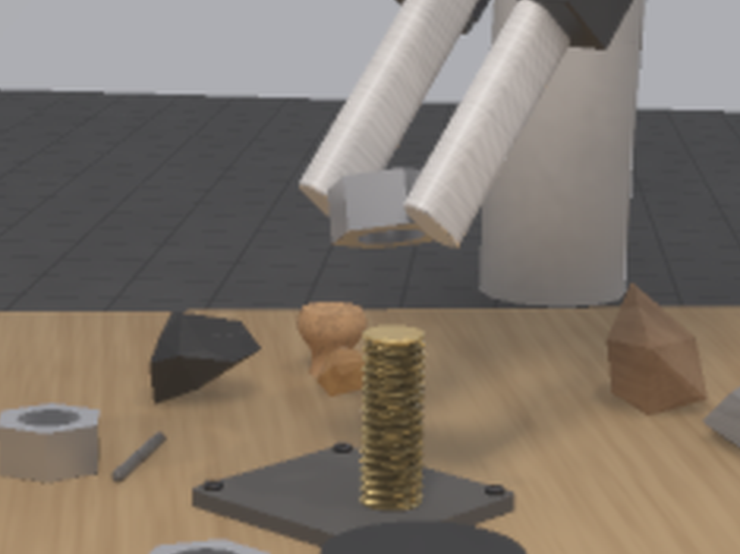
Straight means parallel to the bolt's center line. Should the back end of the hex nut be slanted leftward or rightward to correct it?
It should be slanted rightward.
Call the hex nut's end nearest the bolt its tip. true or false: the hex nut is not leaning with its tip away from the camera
true
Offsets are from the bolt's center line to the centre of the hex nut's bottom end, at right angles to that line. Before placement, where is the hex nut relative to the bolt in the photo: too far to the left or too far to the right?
It's too far to the left.
